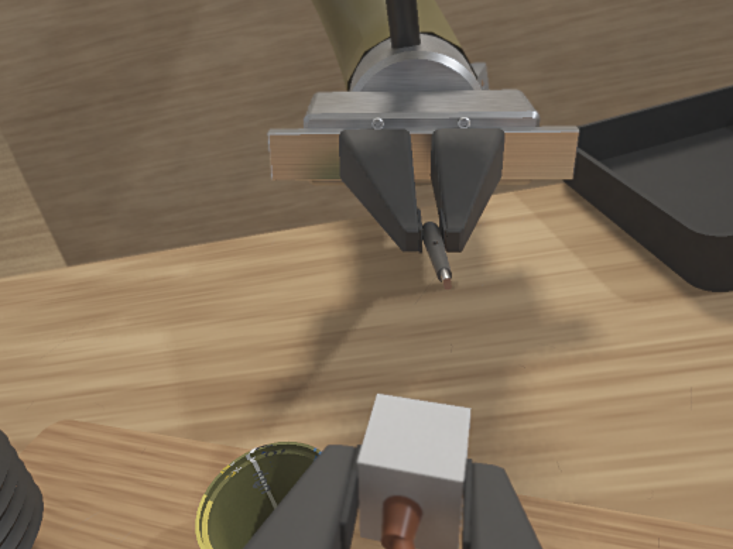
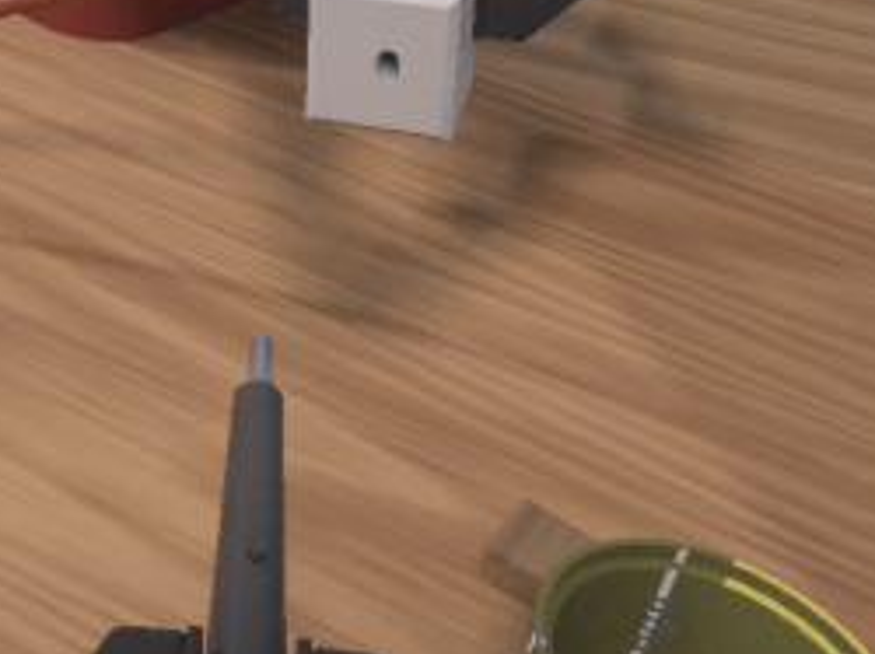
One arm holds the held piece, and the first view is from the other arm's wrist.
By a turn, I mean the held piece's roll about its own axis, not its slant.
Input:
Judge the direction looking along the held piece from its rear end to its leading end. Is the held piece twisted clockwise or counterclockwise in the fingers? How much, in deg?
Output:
9° clockwise
